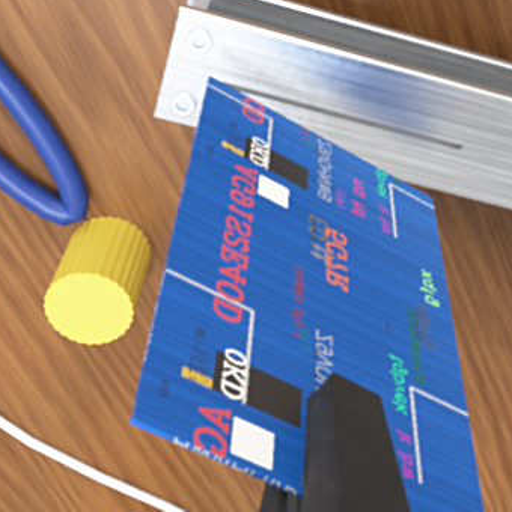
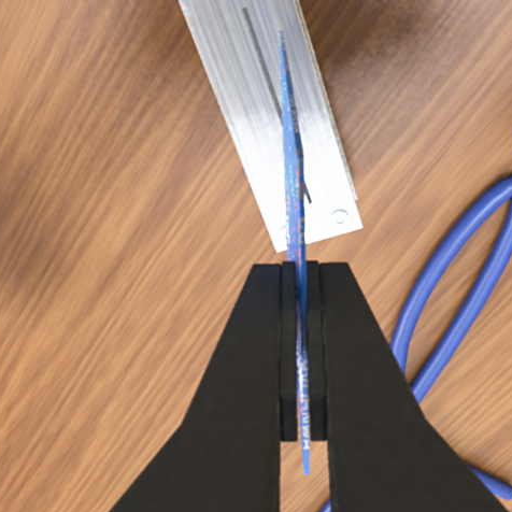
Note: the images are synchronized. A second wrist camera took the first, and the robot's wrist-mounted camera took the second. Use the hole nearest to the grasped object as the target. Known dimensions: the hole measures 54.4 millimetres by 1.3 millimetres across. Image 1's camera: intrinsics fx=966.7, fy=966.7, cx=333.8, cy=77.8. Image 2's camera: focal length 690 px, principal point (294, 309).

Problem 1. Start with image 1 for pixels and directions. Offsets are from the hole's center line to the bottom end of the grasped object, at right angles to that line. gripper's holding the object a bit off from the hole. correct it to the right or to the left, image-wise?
to the right
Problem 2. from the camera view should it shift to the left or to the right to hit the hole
to the right
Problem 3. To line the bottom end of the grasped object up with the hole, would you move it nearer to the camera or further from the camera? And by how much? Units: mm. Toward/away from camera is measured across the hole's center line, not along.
1.1 mm further
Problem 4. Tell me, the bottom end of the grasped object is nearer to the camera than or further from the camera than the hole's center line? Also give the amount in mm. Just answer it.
1.1 mm nearer
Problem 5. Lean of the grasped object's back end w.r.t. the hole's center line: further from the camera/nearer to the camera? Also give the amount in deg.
3 degrees further
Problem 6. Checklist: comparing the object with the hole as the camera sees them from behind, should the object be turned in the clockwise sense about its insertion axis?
No
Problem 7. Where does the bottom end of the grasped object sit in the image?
(323, 139)
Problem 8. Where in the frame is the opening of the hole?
(342, 116)
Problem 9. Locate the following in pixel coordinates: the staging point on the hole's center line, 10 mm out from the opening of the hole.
(342, 138)
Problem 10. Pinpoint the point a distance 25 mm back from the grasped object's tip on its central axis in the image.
(323, 213)
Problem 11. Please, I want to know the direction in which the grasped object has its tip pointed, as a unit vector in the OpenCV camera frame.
[-0.01, -0.48, 0.88]
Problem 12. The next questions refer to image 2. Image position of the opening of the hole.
(280, 113)
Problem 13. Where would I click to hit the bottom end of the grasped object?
(284, 145)
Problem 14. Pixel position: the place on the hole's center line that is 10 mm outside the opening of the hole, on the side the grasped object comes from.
(279, 127)
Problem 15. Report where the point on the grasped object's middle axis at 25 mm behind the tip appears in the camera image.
(288, 182)
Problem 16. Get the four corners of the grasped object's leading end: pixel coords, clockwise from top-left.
(279, 37), (283, 37), (289, 238), (285, 238)
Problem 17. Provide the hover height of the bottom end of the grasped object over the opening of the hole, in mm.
12.6
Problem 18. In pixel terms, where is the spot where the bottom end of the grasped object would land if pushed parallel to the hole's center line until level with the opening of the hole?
(285, 128)
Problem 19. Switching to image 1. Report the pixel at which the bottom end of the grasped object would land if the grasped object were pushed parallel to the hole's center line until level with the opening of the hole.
(324, 111)
